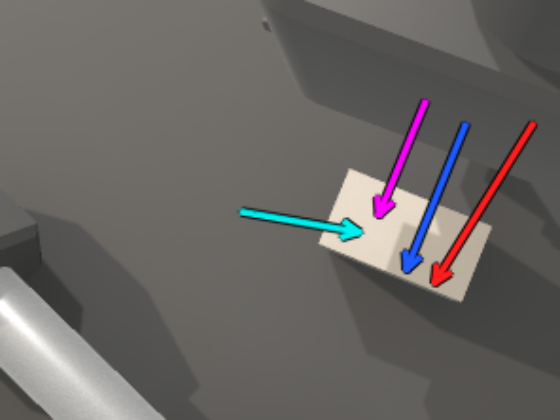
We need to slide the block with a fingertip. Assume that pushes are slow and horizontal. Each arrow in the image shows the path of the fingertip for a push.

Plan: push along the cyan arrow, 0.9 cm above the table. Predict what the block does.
It slides along with almost no turn.
